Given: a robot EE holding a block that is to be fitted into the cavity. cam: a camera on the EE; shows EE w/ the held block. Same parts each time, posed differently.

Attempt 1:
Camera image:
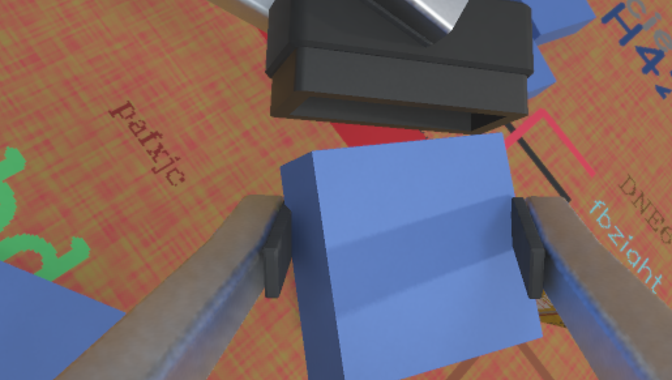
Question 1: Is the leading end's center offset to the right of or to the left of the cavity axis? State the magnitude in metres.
Left, 0.0008 m

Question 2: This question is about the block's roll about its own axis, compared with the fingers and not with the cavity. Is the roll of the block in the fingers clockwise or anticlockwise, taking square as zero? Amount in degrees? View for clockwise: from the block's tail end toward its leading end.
Clockwise, 29°

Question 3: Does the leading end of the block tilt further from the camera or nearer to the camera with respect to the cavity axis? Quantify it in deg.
Nearer, 3°

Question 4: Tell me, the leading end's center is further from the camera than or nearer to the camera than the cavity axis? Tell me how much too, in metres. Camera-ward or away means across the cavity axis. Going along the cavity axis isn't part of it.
Nearer, 0.0070 m

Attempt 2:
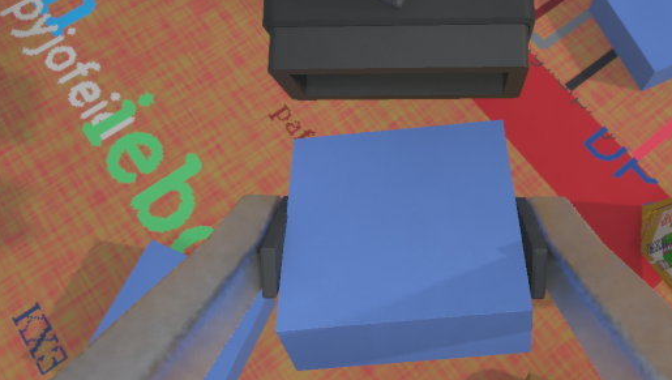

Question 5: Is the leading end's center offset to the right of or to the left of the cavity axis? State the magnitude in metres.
Right, 0.0003 m

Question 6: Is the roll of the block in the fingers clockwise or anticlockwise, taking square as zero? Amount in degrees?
Anticlockwise, 6°

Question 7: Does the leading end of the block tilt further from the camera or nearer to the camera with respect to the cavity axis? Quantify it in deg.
Further, 28°

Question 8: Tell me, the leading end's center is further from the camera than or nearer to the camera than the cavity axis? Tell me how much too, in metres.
Further, 0.0061 m

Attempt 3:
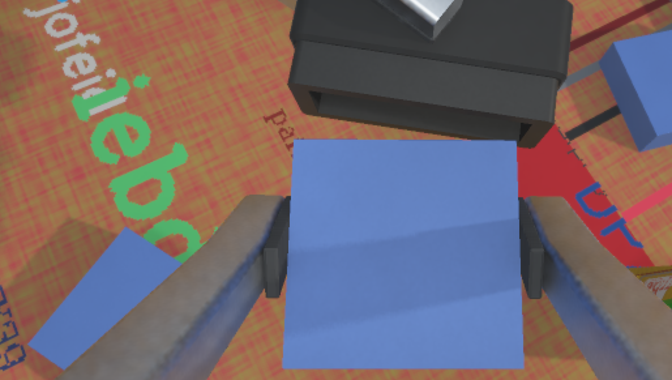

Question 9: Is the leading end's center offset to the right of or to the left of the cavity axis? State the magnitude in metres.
Left, 0.0017 m

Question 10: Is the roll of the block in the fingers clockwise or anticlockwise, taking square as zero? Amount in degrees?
0°

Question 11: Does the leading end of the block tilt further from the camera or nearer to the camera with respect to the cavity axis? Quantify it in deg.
Nearer, 1°

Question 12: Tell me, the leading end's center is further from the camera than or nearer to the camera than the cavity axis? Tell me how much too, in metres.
Further, 0.0019 m

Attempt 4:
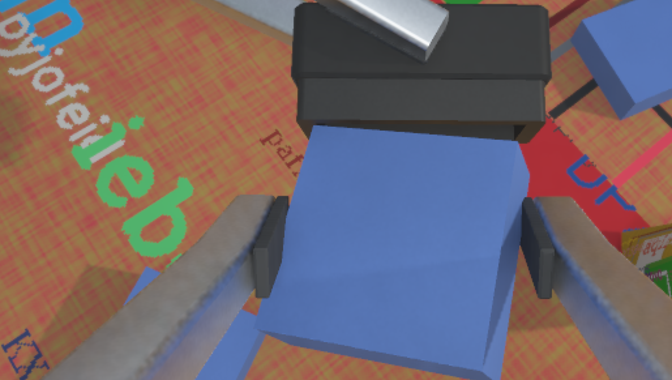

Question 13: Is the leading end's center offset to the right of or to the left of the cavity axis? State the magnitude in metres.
Right, 0.0003 m

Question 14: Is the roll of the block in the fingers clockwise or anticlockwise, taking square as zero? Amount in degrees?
Anticlockwise, 17°

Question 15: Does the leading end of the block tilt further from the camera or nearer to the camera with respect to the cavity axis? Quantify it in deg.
Further, 11°

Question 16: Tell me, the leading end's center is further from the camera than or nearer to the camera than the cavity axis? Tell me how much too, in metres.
Nearer, 0.0068 m

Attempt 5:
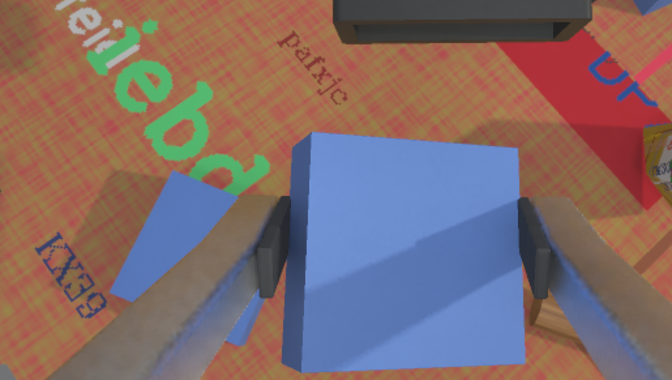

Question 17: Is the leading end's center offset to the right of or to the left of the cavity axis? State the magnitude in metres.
Left, 0.0111 m

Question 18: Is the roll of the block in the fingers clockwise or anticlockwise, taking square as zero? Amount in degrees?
Clockwise, 21°

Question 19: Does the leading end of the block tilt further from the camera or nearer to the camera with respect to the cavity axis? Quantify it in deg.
Further, 8°

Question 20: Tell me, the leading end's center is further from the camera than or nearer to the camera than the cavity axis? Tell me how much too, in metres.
Nearer, 0.0022 m

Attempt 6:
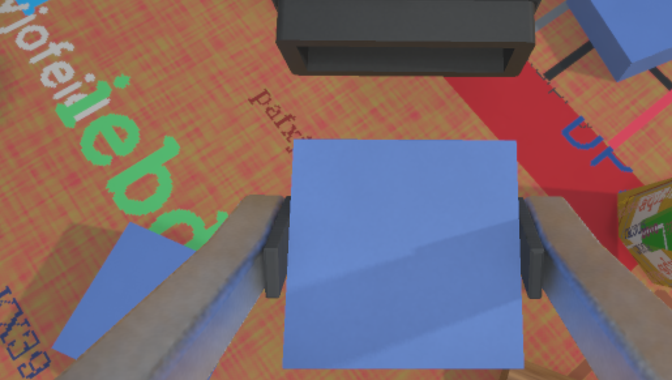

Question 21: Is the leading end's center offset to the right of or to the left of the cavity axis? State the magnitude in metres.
0.0000 m

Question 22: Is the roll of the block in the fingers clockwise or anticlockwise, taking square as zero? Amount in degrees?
0°

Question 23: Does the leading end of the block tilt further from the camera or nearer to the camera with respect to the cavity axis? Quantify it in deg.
0°

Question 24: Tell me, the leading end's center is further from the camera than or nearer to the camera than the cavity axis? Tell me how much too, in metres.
0.0000 m

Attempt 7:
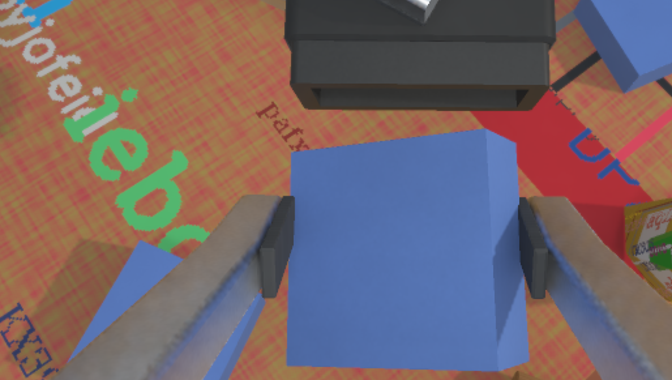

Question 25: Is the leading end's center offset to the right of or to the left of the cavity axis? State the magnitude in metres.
Left, 0.0034 m

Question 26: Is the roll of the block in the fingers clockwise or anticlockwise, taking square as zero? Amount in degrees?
Anticlockwise, 27°

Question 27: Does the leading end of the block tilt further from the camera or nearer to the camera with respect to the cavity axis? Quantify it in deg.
Further, 2°

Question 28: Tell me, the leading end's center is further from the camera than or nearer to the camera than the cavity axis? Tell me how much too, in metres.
Nearer, 0.0021 m
